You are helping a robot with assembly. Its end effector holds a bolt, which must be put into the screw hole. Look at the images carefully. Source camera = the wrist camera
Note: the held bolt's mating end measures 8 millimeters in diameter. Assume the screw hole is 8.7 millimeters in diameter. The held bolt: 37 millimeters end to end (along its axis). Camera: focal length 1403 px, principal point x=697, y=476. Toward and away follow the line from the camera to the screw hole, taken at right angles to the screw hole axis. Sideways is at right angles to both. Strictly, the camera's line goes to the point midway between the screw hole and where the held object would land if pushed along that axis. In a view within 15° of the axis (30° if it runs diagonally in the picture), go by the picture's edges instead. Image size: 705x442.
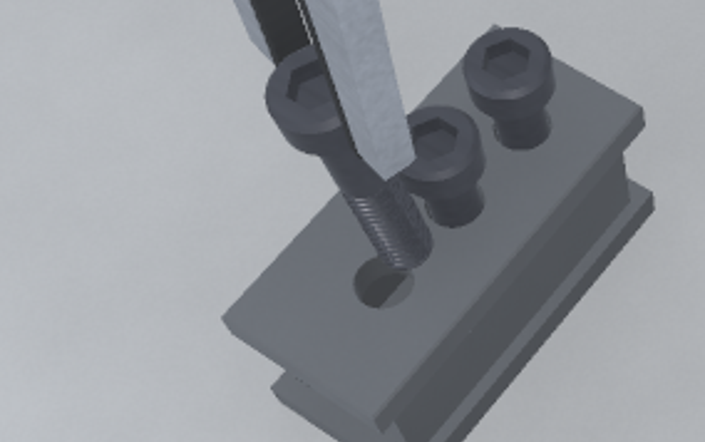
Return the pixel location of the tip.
x=406, y=246
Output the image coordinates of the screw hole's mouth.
x=384, y=281
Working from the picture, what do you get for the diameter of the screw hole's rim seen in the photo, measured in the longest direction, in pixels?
63
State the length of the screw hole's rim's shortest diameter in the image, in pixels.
52
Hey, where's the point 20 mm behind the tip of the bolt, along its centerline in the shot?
x=361, y=166
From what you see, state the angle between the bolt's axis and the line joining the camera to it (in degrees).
34.1
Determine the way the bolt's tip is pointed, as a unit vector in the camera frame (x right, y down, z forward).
[0.09, 0.35, 0.93]
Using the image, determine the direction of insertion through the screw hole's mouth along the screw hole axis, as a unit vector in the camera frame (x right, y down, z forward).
[0.04, 0.39, 0.92]
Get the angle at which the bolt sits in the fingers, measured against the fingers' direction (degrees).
6.8
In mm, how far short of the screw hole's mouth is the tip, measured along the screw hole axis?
3.2 mm
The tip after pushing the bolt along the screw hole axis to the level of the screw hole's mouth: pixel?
x=411, y=258
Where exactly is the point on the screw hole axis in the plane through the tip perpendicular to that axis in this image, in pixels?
x=378, y=269
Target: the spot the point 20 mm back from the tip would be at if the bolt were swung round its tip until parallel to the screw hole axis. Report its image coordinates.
x=370, y=160
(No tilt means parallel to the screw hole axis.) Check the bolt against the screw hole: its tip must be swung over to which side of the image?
Left
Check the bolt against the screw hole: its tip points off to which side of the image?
Right
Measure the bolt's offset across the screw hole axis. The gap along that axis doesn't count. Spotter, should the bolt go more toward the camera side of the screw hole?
Yes
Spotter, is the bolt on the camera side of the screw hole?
No
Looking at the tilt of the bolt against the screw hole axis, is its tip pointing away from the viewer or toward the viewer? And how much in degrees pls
0.9° away
